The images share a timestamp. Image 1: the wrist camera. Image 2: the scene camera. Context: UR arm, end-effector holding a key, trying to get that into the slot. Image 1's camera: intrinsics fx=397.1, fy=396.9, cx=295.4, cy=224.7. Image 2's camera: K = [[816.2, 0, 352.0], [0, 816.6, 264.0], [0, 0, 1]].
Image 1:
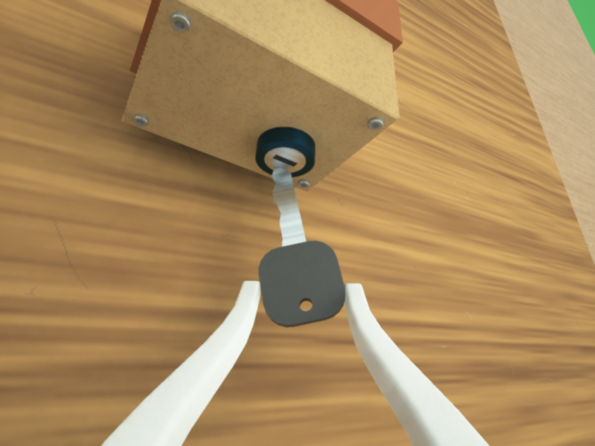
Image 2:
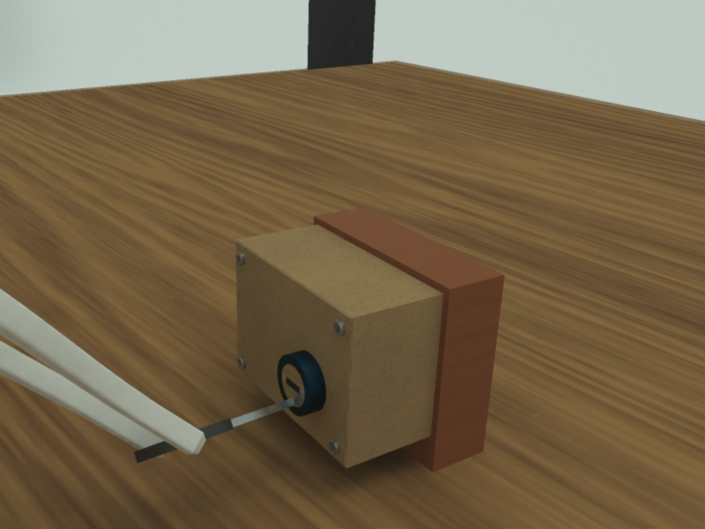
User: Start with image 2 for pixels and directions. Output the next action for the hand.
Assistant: Tilt the key's rear end 13° further from the camera, pivoting on its tip. Turn it 37° clockwise, as seen from its rear end. Move the key 5 mm toward the top of the picture and 3 mm nearer to the camera. Then guide it straight in.
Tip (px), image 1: x=277, y=170
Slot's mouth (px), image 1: x=285, y=160
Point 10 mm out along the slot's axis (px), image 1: x=283, y=184
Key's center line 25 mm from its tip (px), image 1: x=290, y=230
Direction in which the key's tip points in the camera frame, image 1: [-0.19, -0.87, 0.45]
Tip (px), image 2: x=292, y=402
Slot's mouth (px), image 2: x=293, y=385
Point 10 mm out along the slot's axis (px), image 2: x=266, y=393
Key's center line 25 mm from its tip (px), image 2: x=233, y=422
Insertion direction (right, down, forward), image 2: [0.82, -0.18, 0.54]
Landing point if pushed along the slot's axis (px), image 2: x=293, y=401
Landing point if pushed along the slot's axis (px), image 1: x=277, y=169
